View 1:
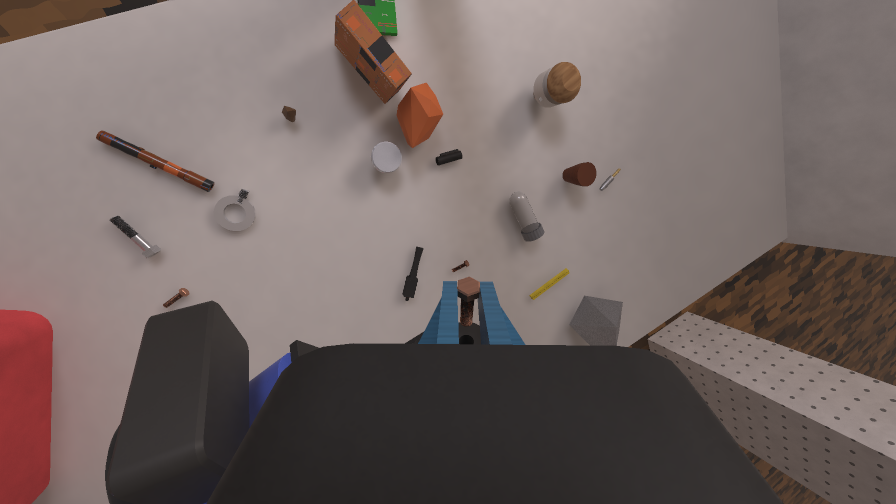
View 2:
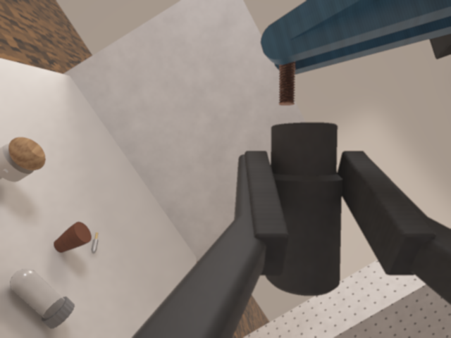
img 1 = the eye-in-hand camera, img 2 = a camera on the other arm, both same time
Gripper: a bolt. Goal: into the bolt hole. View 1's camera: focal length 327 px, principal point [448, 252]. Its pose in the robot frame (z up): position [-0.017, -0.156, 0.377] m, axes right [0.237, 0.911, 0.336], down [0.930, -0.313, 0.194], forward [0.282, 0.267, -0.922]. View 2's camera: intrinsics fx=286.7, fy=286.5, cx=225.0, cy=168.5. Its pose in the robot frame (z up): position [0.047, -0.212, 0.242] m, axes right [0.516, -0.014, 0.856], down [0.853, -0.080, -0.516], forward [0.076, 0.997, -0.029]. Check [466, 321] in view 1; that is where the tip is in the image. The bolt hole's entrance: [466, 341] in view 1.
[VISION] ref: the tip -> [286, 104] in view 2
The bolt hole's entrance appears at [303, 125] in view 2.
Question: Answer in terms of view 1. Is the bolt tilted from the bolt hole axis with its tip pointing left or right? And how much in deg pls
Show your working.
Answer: Tip at [466, 321]
20 mm back along its center line: [468, 290]
If it were straight, that would be at [468, 290]
The difference has a component of 0.0 px right
At about 2.84 px/mm, that's 0.0 / 2.84 = 0.0 mm
Its rear end leans asin(0.0 / 20) = 0° that way
=> 0 deg
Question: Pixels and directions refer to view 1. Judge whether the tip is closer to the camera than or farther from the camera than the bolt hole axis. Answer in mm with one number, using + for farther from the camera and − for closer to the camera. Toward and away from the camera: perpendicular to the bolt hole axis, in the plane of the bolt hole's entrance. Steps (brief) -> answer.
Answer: View 1: tip at [466, 321], bolt hole at [466, 341]
View 2: tip at [286, 104], bolt hole at [303, 125]
Let g be the gap along the axis, d the offset away from view 1's camera, and s the offset to the right in view 1
s ≈ -0.6 mm
In view 1 it looks 7.6 mm out along the axis: 0.49 g + 0.87 d = 7.6
In view 2 it looks 6.5 mm out along the axis: 1.0 g - 0.02 d - 0.09 s = 6.5
Solving: g = 6.5 mm, d = 5.0 mm
=> 5.0
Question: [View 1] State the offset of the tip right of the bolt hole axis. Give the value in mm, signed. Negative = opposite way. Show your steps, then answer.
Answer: Tip at [466, 321], bolt hole at [466, 341]
Gap along the axis ≈ 6.6 mm
Pushed straight in, it lands at [465, 330]
Its miss has a component of 1.6 px left
Scale that way ≈ 2.48 px/mm
Offset = 1.6 / 2.48 = 0.6 mm
=> -0.6
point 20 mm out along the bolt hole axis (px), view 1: [468, 312]
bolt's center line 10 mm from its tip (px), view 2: [287, 71]
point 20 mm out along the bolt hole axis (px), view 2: [304, 57]
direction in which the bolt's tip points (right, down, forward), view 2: [0.00, 1.00, 0.05]
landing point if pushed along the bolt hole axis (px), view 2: [286, 126]
